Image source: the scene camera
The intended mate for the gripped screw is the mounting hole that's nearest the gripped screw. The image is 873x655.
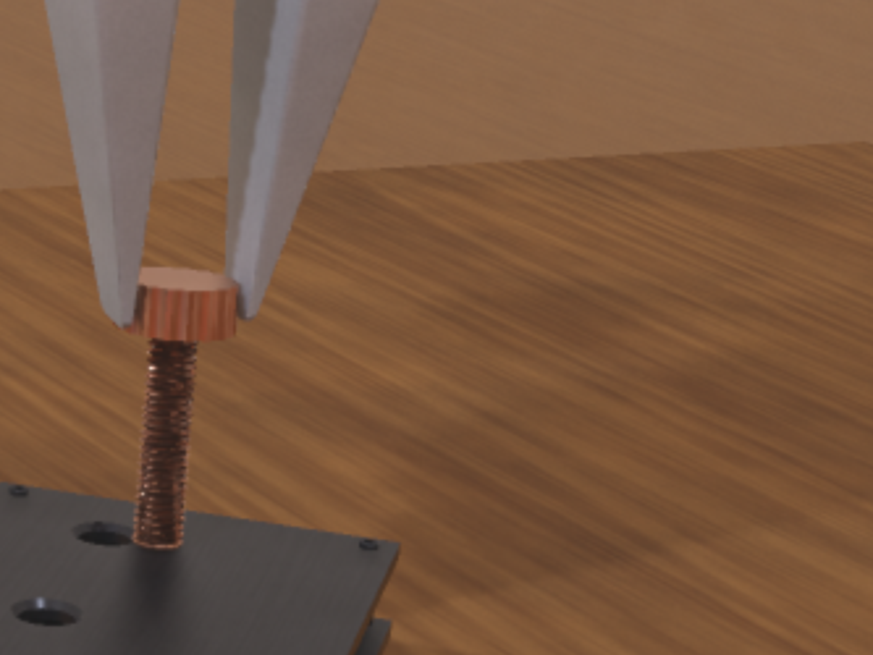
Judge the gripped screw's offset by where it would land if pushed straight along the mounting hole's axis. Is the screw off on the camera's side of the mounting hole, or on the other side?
the camera's side
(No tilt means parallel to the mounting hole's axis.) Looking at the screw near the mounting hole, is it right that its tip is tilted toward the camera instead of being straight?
Yes
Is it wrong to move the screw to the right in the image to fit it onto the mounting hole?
Yes
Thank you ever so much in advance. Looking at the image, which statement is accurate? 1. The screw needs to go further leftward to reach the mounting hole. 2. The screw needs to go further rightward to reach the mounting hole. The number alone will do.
1
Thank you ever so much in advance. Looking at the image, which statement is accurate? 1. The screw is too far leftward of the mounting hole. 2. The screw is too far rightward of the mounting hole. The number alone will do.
2
